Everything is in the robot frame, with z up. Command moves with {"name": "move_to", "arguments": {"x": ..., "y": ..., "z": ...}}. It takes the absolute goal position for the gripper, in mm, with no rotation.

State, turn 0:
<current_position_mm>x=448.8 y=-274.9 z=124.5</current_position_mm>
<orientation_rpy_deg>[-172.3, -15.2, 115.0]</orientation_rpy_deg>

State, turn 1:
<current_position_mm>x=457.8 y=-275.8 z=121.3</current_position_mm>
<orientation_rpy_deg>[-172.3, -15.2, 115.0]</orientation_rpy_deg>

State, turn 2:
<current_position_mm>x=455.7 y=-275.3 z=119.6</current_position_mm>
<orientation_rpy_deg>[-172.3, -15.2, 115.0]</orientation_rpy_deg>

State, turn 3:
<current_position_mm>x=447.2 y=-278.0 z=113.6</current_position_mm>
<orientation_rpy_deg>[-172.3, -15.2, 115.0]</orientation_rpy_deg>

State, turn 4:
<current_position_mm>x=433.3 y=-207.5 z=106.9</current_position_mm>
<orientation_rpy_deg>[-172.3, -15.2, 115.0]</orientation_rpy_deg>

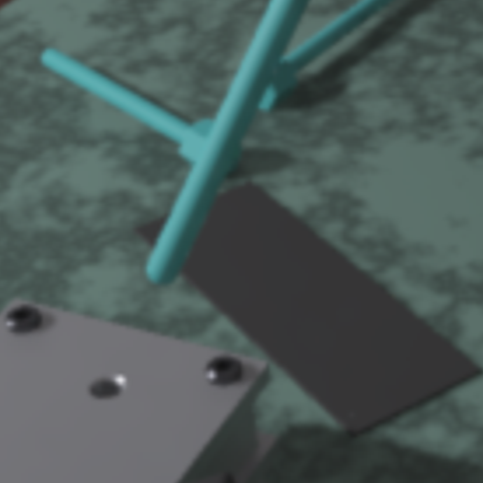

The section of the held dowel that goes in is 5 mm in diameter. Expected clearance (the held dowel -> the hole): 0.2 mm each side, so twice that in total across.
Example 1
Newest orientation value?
[-172.3, -15.2, 115.0]
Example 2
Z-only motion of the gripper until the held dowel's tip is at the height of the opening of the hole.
{"name": "move_to", "arguments": {"x": 433.3, "y": -207.5, "z": 85.8}}
